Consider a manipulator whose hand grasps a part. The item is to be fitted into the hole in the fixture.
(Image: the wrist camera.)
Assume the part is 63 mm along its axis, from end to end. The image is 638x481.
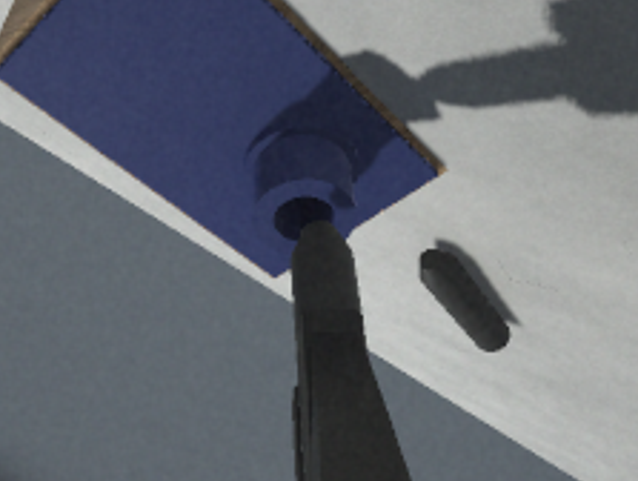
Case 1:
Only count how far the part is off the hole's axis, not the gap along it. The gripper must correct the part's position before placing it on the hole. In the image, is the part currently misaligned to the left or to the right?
To the right
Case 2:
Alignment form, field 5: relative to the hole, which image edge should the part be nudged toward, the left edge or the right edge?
Left edge
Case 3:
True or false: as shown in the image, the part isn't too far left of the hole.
True
